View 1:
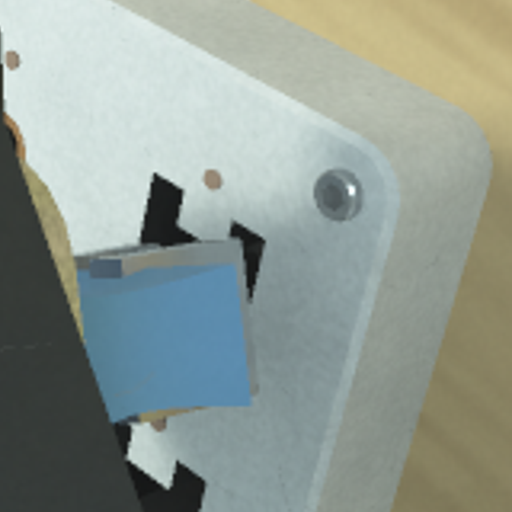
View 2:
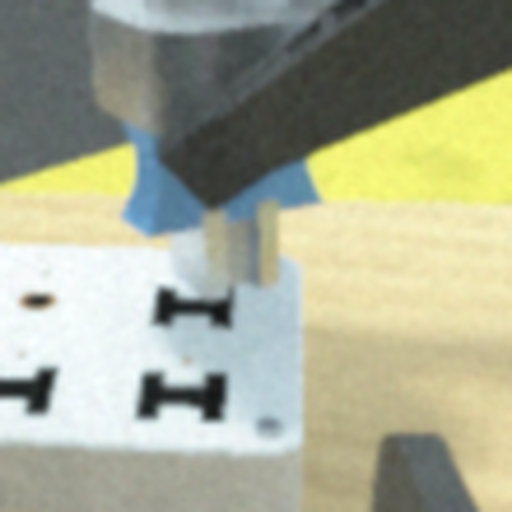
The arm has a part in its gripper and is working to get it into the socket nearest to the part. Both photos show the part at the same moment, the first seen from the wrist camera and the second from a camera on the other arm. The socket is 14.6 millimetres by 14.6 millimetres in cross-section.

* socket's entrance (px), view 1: (193, 269)
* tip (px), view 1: (194, 317)
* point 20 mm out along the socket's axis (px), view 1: (44, 325)
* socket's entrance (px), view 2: (193, 306)
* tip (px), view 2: (224, 280)
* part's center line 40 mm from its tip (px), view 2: (219, 59)
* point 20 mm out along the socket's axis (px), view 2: (192, 207)
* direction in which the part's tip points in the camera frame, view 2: [0.05, 0.95, 0.31]
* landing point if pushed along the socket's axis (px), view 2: (224, 308)
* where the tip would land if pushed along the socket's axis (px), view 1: (235, 300)
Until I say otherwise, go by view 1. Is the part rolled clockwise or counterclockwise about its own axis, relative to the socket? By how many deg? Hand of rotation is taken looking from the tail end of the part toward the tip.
counterclockwise, 31°
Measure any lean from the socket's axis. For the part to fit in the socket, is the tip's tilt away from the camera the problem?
Yes
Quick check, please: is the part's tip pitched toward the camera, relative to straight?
No
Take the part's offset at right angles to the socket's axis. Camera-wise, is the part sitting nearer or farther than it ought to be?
nearer
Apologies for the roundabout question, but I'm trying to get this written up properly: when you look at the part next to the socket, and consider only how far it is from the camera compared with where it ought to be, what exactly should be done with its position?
Move it farther from the camera
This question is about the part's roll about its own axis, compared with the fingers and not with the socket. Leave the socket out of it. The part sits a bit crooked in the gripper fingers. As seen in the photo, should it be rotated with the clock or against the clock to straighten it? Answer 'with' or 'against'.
with
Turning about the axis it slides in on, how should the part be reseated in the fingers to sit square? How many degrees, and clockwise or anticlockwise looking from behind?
31 degrees clockwise
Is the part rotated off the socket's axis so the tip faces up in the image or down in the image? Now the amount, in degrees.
down, 7°
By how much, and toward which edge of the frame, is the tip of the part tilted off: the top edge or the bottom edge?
7° toward the bottom edge
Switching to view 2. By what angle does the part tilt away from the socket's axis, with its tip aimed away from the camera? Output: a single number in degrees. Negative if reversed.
-8
